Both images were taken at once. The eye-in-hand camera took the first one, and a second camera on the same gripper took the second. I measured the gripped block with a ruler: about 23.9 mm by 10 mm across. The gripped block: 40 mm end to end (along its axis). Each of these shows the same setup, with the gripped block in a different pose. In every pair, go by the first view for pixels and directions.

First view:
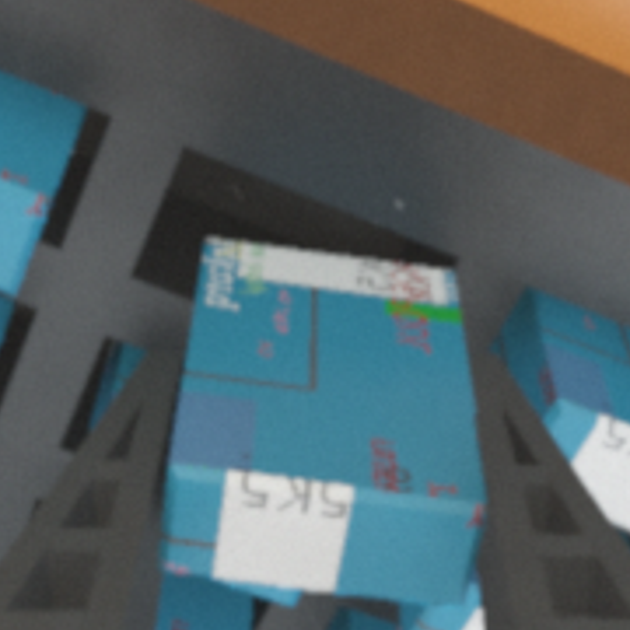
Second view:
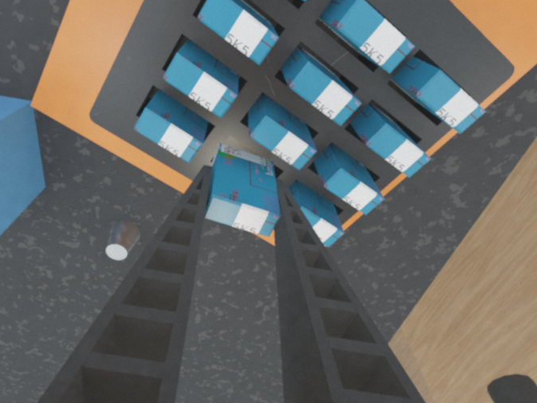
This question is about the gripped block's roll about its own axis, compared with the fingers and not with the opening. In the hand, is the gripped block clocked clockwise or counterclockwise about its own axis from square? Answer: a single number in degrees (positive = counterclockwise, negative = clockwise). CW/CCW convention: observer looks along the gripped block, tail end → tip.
-8
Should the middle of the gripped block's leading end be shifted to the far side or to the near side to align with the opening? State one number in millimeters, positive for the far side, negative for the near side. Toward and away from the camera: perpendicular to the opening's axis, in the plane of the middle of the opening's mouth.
-2.6
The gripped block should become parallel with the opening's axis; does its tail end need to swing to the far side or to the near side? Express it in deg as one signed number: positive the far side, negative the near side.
0
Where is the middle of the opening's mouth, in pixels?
[293, 267]

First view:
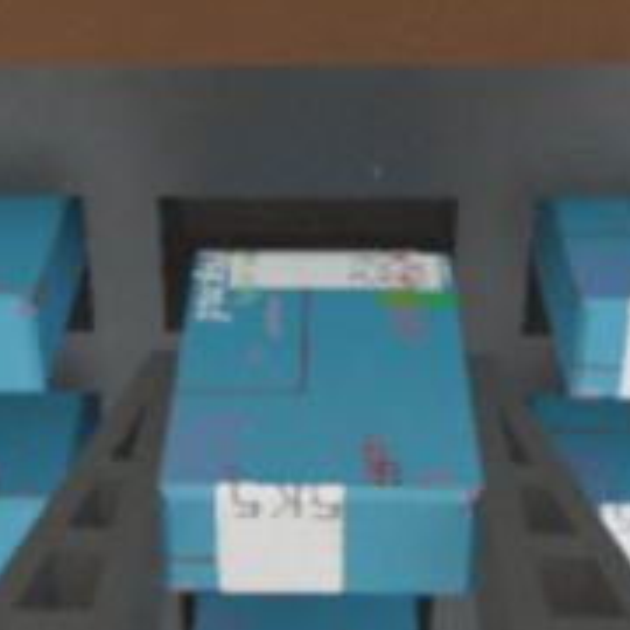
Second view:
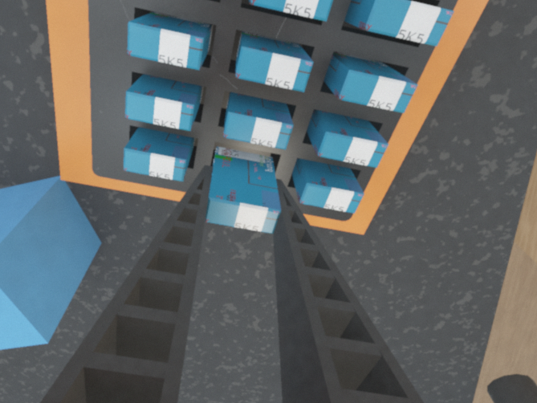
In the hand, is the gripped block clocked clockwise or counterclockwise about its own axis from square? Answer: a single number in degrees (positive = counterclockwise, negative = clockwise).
0
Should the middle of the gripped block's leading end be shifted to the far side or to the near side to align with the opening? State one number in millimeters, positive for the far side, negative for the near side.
-2.0
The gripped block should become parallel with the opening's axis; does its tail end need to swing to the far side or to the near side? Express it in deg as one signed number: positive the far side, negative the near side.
0
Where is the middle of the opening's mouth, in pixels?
[307, 267]

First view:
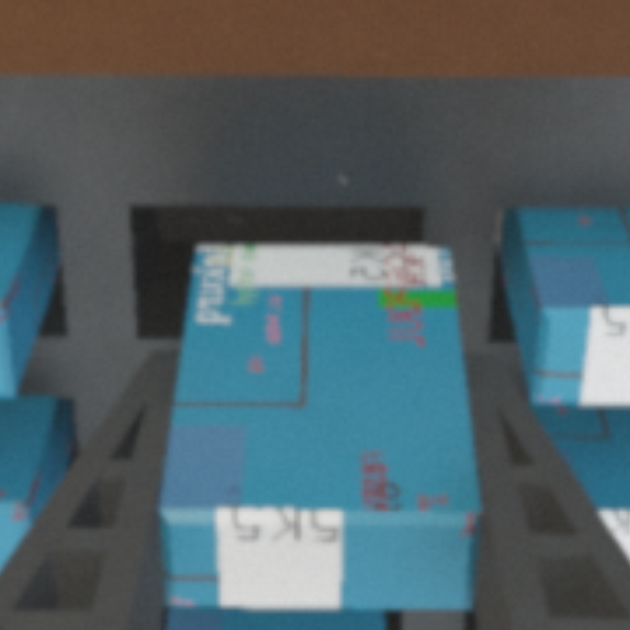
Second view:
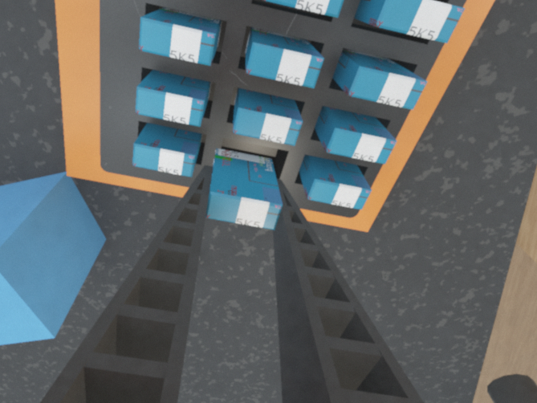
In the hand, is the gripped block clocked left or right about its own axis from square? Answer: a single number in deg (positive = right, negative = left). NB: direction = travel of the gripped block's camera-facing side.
0
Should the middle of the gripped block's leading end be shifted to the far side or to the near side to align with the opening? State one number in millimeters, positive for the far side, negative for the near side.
0.8
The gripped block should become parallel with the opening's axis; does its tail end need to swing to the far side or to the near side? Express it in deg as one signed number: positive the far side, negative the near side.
-5
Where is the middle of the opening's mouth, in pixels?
[276, 275]
